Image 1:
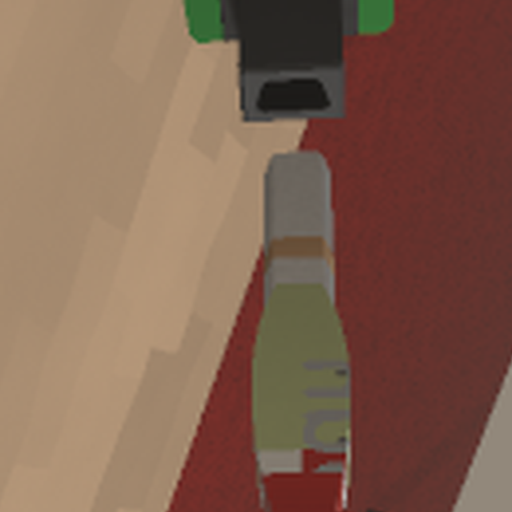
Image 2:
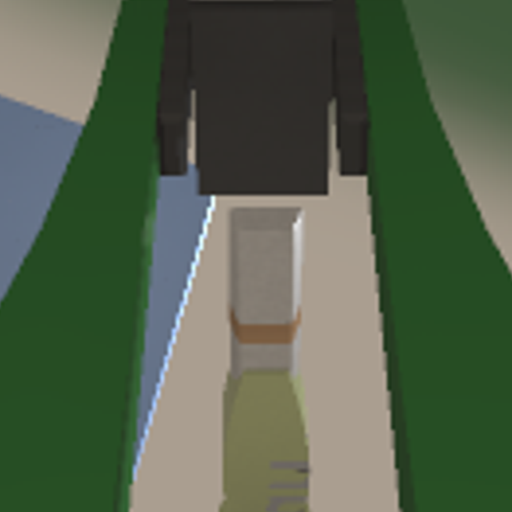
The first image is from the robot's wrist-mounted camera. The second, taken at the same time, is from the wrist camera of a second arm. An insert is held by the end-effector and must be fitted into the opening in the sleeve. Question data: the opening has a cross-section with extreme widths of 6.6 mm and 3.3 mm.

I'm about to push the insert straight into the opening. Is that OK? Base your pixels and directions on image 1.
Not yet. Move the insert 1.7 mm towards the camera. Then slide it straight in.
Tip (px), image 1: [297, 163]
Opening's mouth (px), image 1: [292, 95]
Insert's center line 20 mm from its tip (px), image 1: [300, 333]
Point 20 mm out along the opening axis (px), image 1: [296, 255]
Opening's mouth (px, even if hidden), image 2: [262, 168]
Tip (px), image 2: [266, 218]
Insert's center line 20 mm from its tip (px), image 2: [265, 387]
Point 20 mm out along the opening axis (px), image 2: [263, 349]
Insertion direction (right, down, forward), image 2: [-0.01, -0.83, -0.55]
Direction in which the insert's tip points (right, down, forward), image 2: [-0.01, -0.83, -0.55]
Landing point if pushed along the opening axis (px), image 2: [265, 152]
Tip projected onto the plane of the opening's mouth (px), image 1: [295, 111]
